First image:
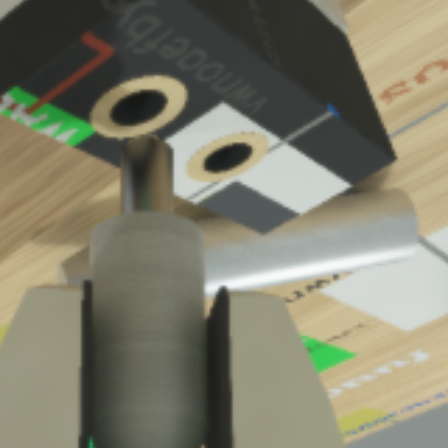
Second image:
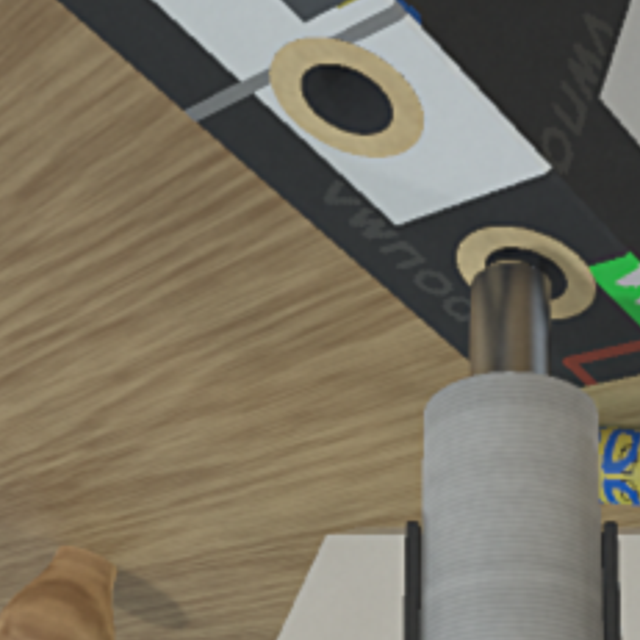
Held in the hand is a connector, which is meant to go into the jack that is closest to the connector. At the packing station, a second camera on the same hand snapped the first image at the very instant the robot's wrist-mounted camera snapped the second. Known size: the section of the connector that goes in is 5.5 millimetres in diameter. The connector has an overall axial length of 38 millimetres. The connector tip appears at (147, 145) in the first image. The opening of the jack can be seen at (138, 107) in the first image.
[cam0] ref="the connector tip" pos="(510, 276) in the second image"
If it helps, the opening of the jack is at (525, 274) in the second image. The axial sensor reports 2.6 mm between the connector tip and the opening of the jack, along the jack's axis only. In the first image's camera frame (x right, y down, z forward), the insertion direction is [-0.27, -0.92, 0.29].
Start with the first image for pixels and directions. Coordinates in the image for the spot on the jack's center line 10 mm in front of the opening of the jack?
(166, 191)
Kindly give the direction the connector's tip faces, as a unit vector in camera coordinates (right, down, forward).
[0.00, -0.94, 0.33]
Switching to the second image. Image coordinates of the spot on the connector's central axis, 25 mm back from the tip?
(511, 613)
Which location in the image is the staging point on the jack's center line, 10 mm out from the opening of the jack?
(487, 392)
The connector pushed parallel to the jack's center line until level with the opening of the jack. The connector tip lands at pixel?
(520, 245)
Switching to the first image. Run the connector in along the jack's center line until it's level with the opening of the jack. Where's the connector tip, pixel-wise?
(140, 124)
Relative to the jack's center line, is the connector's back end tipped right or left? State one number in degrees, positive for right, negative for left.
-15
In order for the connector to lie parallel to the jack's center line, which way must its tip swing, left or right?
Left
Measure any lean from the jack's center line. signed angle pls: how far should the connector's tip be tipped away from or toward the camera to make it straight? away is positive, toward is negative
-4°
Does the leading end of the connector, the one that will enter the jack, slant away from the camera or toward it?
away
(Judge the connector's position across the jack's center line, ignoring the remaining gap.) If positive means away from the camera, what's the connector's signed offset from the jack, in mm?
+3.2 mm
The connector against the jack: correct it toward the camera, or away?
toward the camera
